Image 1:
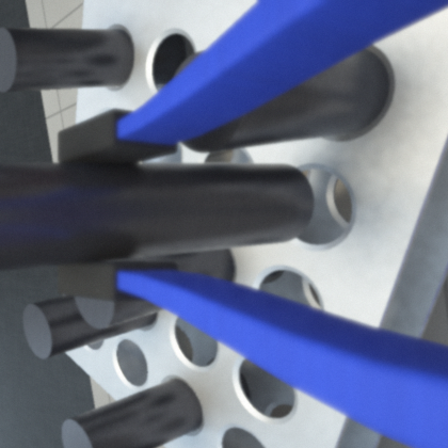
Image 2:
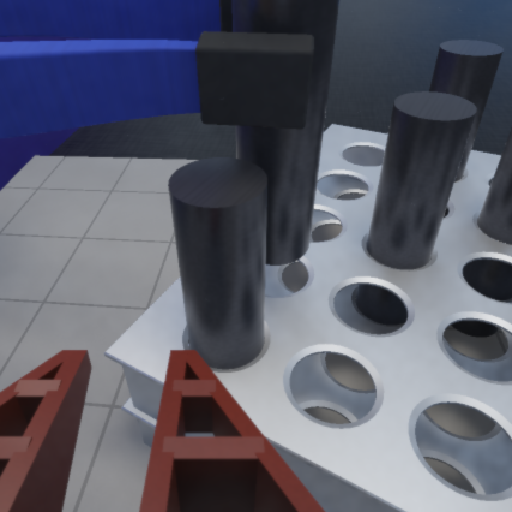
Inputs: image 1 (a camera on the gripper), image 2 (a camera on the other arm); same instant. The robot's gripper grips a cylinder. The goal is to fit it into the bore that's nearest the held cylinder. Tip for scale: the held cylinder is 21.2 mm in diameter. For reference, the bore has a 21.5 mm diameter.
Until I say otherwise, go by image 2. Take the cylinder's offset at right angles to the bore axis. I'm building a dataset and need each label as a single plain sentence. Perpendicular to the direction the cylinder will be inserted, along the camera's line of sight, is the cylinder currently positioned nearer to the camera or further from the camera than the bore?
It is positioned nearer to the camera.
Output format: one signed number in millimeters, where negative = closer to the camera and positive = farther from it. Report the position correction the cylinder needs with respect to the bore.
3.3
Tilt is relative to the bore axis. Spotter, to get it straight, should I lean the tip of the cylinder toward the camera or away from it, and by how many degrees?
Toward the camera, 6°
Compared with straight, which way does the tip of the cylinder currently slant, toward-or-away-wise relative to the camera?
Away from the camera
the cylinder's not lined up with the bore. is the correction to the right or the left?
to the right
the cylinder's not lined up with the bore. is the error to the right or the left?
to the left
